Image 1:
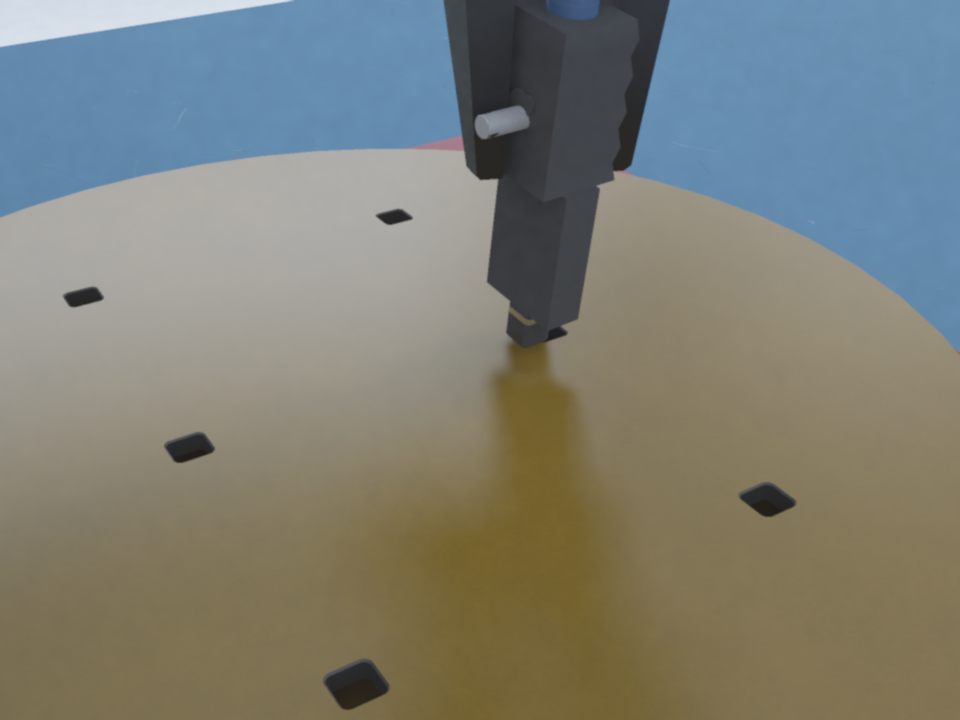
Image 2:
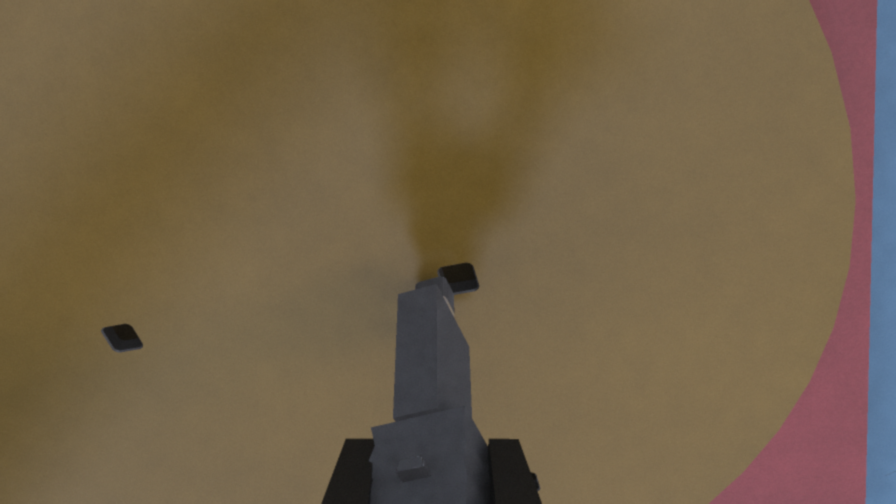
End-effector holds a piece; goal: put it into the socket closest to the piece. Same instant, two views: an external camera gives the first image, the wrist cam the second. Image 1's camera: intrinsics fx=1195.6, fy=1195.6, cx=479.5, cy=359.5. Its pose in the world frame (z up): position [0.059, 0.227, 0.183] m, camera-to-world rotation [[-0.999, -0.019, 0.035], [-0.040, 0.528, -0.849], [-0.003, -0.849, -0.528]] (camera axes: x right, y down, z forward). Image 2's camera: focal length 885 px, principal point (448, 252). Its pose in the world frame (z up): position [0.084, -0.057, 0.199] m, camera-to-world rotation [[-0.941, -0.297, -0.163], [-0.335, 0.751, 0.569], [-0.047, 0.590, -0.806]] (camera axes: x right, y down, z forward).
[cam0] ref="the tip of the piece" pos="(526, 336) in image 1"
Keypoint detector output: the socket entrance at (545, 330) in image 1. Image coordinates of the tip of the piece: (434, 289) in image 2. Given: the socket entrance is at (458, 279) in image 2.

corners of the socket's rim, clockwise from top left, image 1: (521, 328), (549, 319), (568, 333), (540, 342)
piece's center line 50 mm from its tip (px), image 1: (562, 76)
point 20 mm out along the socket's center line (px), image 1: (548, 231)
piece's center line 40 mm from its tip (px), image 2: (434, 480)
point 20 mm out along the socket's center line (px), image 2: (453, 354)
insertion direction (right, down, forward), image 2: [0.05, -0.59, 0.81]
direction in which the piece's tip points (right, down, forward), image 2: [-0.01, -0.68, 0.73]
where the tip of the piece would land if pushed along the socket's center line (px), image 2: (434, 286)
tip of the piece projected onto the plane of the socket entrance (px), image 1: (526, 339)
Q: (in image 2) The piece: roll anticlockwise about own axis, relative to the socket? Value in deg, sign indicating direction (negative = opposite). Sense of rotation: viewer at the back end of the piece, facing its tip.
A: 5
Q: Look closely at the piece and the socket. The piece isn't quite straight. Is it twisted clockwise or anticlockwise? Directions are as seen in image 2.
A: anticlockwise
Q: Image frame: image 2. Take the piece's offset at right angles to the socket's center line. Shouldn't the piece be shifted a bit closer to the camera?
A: Yes
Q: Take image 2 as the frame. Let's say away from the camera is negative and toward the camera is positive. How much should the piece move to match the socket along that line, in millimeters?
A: +2.2 mm
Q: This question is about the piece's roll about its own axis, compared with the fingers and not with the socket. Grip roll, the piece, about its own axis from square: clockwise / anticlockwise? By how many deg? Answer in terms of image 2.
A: anticlockwise, 21°
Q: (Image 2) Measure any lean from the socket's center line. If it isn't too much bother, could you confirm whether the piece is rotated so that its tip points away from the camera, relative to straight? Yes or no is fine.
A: No
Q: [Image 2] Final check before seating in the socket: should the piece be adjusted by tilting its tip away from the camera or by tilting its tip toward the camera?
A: It should be adjusted by tilting its tip 7° away from the camera.
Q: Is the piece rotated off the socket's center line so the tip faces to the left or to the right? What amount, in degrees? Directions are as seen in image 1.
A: left, 5°
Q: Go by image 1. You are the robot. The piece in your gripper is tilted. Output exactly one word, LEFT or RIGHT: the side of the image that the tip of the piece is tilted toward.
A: LEFT
